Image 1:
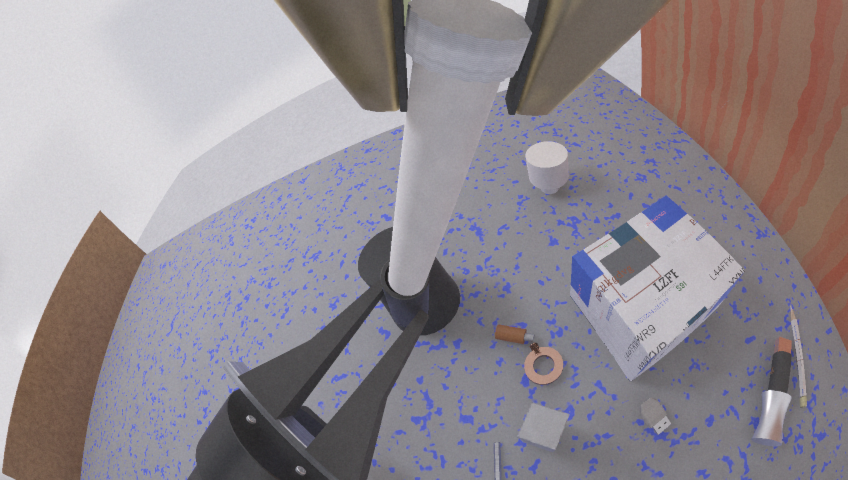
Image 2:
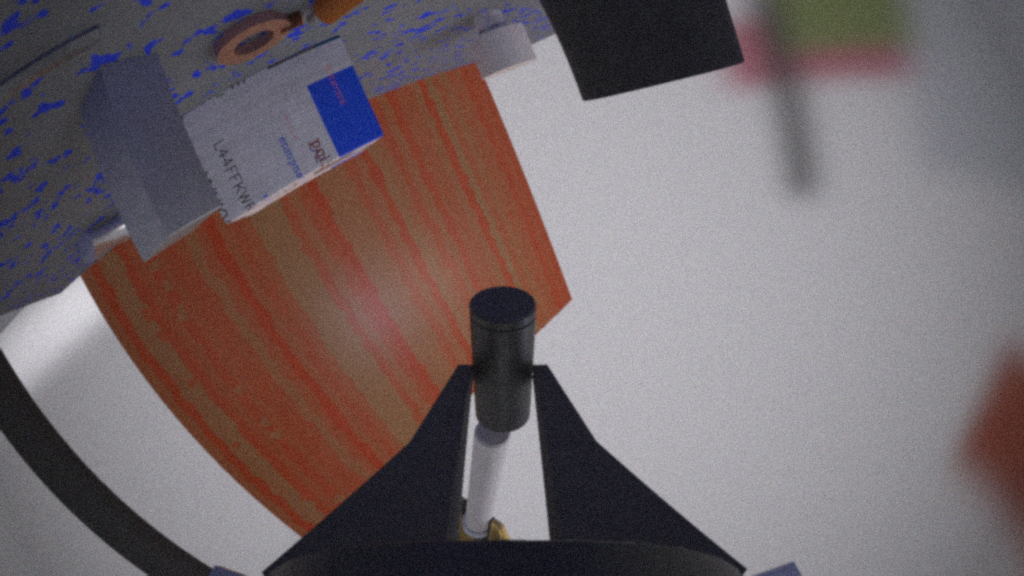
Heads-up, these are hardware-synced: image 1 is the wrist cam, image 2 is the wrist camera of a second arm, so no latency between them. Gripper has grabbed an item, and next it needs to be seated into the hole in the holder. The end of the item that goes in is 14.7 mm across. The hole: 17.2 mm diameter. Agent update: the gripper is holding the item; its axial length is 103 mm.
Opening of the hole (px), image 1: [404, 275]
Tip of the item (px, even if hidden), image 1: [406, 278]
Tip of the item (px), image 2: [492, 431]
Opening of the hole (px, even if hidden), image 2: [502, 412]
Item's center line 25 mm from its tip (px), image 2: [487, 462]
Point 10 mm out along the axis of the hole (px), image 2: [502, 428]
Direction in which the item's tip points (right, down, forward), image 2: [0.13, -0.82, -0.56]
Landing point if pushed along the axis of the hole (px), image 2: [492, 418]
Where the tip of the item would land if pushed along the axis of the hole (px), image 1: [407, 286]
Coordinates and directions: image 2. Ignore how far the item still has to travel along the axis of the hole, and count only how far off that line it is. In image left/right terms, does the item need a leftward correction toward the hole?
No
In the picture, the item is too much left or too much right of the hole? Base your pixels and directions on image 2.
Too much left
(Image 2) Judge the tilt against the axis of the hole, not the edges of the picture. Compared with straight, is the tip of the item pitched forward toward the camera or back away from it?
The tip is pitched forward toward the camera.
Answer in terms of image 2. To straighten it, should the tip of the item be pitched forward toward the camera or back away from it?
The tip should be pitched back away from the camera.
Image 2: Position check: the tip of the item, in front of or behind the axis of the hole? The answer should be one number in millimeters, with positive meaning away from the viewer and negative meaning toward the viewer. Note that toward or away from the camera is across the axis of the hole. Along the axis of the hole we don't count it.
-2.8
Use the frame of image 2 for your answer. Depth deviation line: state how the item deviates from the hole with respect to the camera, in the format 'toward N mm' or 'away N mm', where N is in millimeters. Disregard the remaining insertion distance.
toward 2.8 mm
